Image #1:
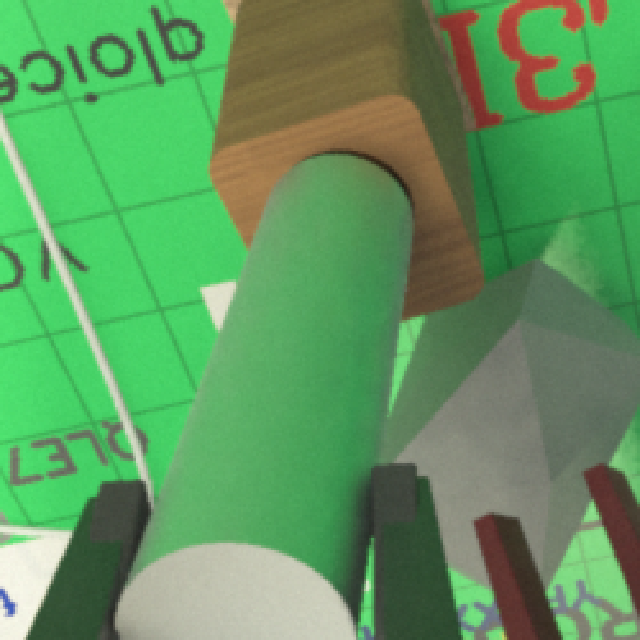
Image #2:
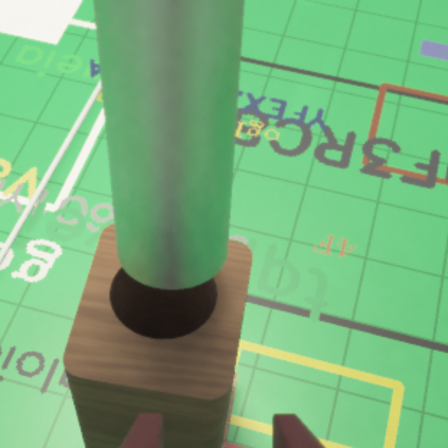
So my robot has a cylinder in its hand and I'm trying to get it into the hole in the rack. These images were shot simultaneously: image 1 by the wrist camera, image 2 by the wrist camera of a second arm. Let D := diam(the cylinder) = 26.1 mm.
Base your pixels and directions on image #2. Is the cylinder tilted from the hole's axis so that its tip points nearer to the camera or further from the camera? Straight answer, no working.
nearer
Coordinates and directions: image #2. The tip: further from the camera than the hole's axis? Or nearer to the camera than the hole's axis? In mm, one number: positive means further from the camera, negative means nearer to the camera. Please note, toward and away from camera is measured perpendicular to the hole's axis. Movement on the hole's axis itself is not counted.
4
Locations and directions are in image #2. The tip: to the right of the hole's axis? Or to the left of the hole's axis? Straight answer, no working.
right
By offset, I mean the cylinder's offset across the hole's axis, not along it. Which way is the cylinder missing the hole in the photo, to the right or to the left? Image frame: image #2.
It's missing it to the right.
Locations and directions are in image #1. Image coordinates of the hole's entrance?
(343, 213)
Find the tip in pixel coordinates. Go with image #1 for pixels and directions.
(339, 224)
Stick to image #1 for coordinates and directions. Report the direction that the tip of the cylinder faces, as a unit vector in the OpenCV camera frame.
[-0.02, -0.50, 0.86]
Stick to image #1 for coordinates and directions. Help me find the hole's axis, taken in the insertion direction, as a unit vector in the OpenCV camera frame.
[-0.10, -0.60, 0.80]
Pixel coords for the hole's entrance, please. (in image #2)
(163, 293)
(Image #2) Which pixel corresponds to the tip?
(172, 248)
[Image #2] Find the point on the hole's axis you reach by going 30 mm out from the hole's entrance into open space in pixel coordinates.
(162, 213)
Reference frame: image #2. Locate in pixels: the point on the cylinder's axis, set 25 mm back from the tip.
(171, 162)
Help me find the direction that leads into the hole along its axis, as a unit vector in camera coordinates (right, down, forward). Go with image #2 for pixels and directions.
[-0.02, 0.50, 0.86]
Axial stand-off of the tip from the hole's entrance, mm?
12 mm
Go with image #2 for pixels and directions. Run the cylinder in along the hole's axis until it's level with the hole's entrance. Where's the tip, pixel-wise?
(172, 278)
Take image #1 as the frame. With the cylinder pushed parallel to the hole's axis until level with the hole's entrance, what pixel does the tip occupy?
(340, 190)
